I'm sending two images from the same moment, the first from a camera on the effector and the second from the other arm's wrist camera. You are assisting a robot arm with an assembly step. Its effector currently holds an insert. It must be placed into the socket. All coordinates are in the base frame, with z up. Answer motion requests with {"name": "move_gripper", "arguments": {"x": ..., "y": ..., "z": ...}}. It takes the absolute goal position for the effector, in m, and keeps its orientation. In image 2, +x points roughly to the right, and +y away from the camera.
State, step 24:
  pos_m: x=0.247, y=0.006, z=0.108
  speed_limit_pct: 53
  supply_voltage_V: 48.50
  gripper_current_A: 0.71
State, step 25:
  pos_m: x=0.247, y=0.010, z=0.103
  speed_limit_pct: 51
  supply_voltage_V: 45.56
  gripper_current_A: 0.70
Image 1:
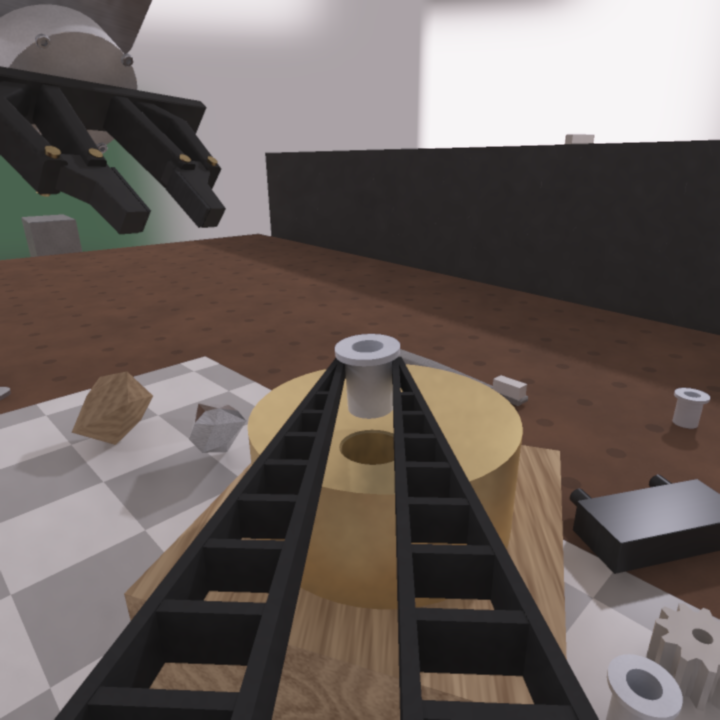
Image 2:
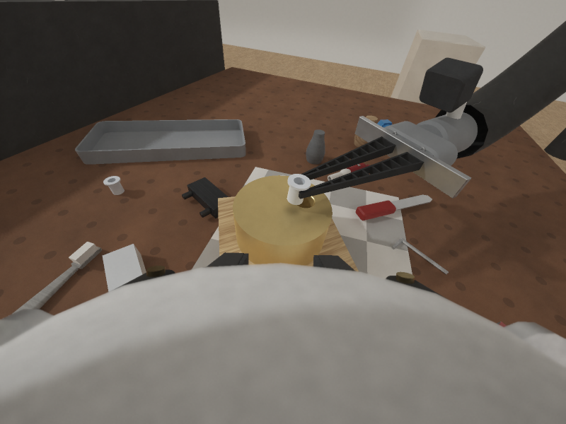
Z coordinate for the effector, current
0.103
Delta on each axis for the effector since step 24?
x=0.000, y=0.004, z=-0.005
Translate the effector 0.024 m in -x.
{"name": "move_gripper", "arguments": {"x": 0.223, "y": 0.010, "z": 0.103}}
